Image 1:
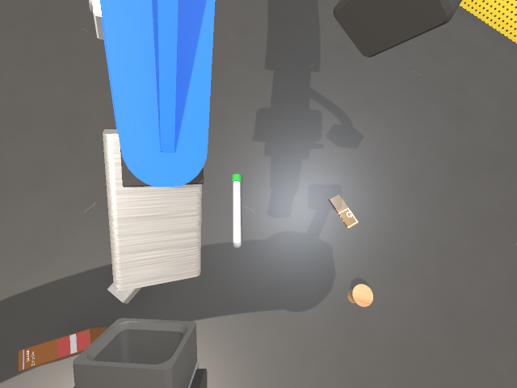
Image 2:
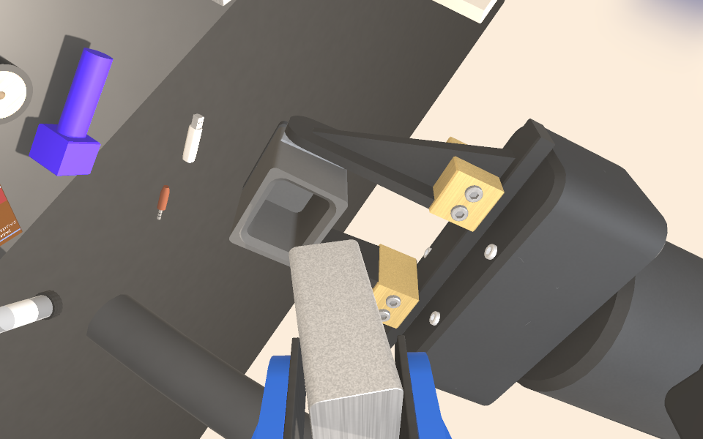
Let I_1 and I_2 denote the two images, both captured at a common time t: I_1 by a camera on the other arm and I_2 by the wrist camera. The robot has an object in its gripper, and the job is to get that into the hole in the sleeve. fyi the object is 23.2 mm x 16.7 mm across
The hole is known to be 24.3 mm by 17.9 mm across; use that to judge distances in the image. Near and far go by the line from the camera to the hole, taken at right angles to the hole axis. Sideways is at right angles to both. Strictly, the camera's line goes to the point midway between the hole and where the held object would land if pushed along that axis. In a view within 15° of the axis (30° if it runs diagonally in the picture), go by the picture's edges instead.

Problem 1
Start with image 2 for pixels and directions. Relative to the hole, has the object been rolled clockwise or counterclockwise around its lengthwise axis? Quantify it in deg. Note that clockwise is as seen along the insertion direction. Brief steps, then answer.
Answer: Across its tip, its midline runs from (292, 282) to (358, 273)
Matched to the hole, that would run from (295, 268) to (353, 286)
So it's rolled about 32° counterclockwise
Answer: 32° counterclockwise

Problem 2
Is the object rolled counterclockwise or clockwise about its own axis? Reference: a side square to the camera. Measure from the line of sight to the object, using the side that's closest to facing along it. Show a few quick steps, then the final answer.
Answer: Across its tip, its midline runs from (292, 282) to (358, 273)
Square to the camera, that would run from (292, 284) to (358, 270)
So it's rolled about 6° clockwise
Answer: Clockwise

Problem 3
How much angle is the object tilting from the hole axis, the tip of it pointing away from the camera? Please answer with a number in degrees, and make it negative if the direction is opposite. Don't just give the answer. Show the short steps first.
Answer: Tip at (325, 277)
30 mm back along its center line: (347, 381)
If it were straight, that would be at (322, 383)
The difference has a component of 1.7 px closer to the camera
At about 2.91 px/mm, that's 1.7 / 2.91 = 0.6 mm
Its back end leans asin(0.6 / 30) = 1° that way, so its tip points farther from the camera
Answer: 1

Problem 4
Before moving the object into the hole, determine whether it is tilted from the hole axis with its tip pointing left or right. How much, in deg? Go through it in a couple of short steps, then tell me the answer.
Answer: Tip at (325, 277)
30 mm back along its center line: (347, 381)
If it were straight, that would be at (322, 383)
The difference has a component of 24.1 px right
At about 4.93 px/mm, that's 24.1 / 4.93 = 4.9 mm
Its back end leans asin(4.9 / 30) = 9° that way, so its tip points left
Answer: 9° left

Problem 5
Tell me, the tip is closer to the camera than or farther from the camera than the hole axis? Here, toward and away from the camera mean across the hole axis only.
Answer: Closer

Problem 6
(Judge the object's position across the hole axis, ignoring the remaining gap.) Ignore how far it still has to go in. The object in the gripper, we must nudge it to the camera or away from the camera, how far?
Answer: Away from the camera, 6.5 mm.
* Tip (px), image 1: (157, 269)
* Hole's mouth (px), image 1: (141, 340)
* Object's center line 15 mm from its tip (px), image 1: (155, 222)
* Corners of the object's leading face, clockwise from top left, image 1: (113, 262), (189, 251), (202, 275), (113, 293)
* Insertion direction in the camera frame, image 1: [0.00, 0.99, 0.11]
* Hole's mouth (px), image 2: (287, 222)
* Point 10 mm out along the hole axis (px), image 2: (284, 244)
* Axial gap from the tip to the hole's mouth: 29.0 mm
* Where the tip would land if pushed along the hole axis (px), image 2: (327, 208)
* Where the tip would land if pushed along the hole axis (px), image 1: (161, 357)
